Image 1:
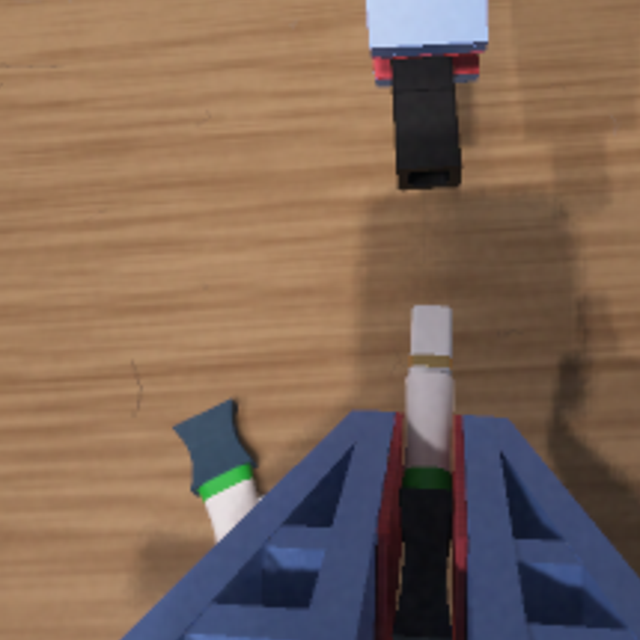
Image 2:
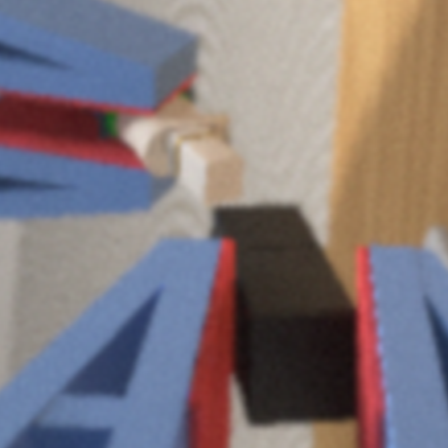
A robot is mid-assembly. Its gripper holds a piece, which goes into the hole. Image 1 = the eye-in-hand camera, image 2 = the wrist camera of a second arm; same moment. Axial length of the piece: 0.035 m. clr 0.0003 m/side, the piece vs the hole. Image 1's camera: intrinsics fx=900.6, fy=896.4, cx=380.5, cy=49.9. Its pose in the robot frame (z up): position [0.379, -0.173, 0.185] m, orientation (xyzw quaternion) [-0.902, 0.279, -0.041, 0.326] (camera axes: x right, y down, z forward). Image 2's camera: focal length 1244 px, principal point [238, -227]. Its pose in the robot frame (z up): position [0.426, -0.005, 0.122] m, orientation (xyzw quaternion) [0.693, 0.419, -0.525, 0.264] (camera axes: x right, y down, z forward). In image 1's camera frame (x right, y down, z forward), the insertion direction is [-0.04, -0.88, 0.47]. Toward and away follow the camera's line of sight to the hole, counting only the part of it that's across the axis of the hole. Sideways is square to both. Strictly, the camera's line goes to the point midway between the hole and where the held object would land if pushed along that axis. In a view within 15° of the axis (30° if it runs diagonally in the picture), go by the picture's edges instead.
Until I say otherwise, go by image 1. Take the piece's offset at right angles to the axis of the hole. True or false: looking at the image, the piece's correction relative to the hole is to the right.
True
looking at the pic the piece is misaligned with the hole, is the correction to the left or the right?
to the right
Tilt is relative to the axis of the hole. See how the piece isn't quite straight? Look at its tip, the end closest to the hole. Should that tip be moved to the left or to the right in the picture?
Left
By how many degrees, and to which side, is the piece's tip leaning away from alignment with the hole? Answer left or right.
5 degrees, right
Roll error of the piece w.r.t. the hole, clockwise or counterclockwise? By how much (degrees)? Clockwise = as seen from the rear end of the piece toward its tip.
0°
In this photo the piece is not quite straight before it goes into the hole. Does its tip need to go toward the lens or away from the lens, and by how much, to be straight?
Toward the lens, 18°
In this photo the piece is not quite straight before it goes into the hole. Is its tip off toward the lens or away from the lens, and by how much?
Away from the lens, 18°
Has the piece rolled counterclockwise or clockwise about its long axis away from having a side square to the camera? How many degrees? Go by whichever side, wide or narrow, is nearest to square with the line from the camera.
Can't tell exactly from this view: somewhere between 27° clockwise and 8° counterclockwise. I'd look again from closer, or from another side.
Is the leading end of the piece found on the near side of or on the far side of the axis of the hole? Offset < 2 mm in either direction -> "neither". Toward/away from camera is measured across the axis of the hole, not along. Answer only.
neither
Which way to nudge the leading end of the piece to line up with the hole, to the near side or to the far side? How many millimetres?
far side, 1 mm
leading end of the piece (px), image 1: [432, 315]
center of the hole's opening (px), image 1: [429, 178]
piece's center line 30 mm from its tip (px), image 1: [424, 591]
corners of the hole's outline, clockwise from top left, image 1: [408, 172], [449, 170], [449, 184], [409, 186]
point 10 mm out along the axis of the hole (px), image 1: [434, 253]
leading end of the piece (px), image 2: [224, 181]
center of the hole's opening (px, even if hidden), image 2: [255, 250]
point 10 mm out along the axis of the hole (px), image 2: [240, 213]
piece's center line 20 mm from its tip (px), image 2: [155, 118]
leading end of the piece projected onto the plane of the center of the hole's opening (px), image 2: [247, 241]
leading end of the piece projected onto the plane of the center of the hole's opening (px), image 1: [422, 177]
